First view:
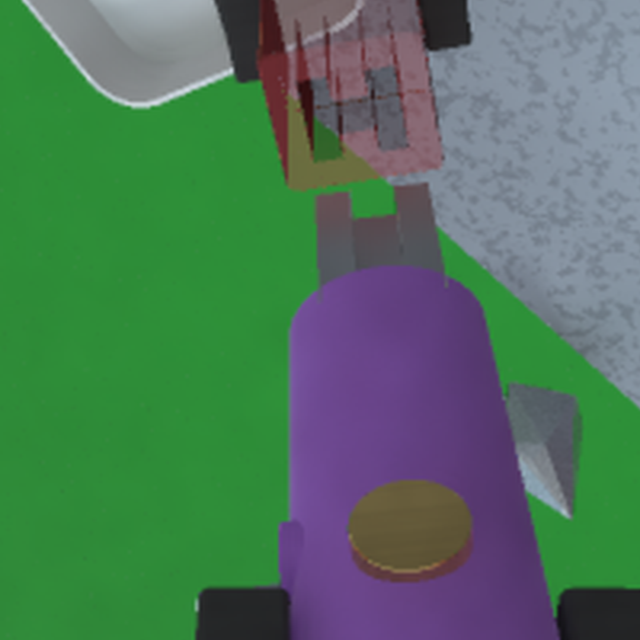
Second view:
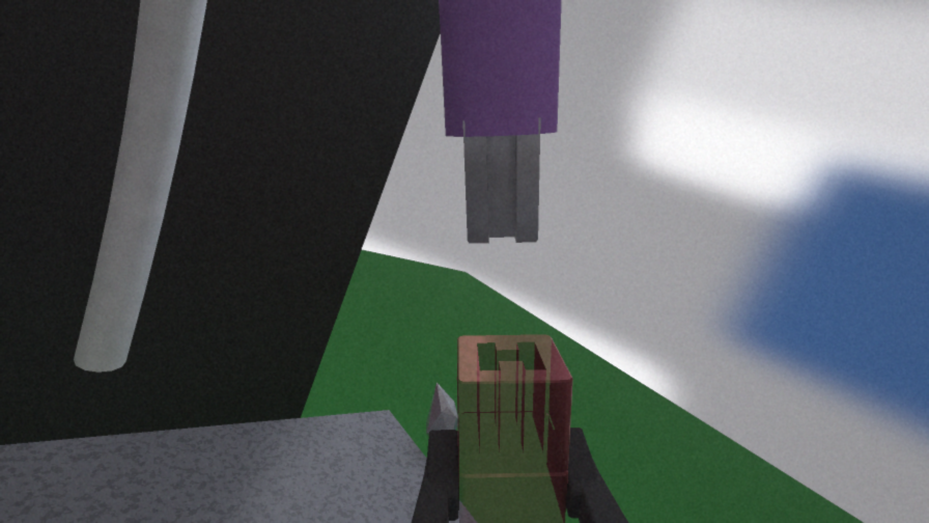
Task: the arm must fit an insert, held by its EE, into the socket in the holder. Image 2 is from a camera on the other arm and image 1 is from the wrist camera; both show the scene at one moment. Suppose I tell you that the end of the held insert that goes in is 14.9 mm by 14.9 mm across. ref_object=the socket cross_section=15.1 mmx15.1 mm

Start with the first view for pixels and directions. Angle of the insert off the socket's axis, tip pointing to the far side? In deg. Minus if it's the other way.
+6
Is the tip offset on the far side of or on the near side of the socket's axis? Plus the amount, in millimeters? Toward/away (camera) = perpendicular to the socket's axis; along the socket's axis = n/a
0.1 mm to the near side
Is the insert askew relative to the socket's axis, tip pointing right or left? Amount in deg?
1 degree left
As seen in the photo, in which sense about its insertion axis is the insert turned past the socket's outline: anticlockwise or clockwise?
clockwise
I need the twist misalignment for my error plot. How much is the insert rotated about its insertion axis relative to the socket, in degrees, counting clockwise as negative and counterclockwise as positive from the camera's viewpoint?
-4°
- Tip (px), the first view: [376, 234]
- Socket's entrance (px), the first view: [353, 115]
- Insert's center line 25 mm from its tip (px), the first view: [389, 348]
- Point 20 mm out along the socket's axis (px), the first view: [358, 192]
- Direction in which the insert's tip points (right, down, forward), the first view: [-0.02, -0.42, 0.91]
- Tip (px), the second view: [501, 234]
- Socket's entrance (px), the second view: [509, 355]
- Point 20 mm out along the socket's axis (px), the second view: [510, 276]
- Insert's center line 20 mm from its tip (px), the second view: [500, 143]
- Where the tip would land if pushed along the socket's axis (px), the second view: [500, 355]
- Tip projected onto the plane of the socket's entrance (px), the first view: [366, 113]
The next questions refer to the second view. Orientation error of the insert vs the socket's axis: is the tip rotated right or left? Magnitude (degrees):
1 degree right
